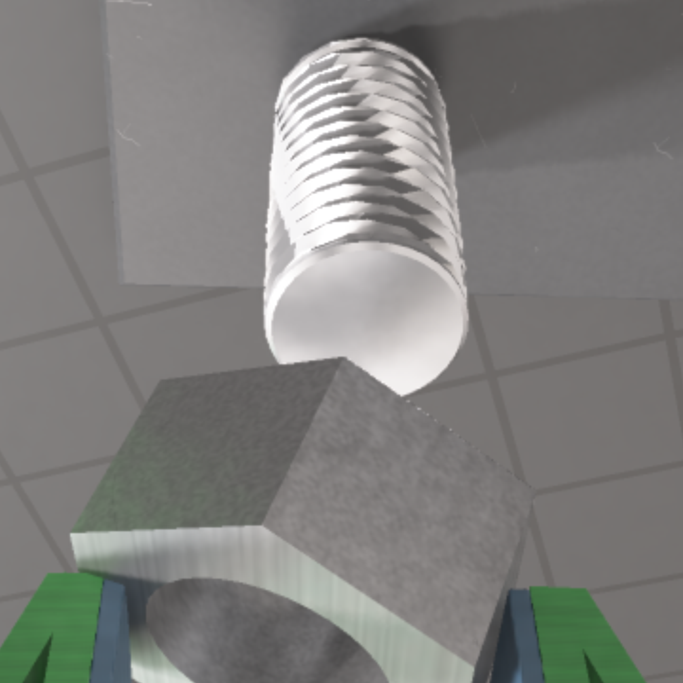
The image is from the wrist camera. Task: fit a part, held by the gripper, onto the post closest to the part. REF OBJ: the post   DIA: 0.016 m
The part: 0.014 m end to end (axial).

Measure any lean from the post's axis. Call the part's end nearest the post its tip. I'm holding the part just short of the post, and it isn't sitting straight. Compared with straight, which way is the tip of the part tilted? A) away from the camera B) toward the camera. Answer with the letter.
B
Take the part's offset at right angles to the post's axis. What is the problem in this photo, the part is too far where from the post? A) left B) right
A
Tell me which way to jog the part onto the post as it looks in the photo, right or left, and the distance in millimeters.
Right, 2 millimeters
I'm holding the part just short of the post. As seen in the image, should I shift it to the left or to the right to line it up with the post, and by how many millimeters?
To the right, 2 mm
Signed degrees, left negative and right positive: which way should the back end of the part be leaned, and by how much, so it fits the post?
+21°
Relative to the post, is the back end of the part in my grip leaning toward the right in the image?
No
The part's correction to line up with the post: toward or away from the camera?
Toward
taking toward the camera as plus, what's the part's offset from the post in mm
-2 mm
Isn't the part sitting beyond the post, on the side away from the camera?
Yes
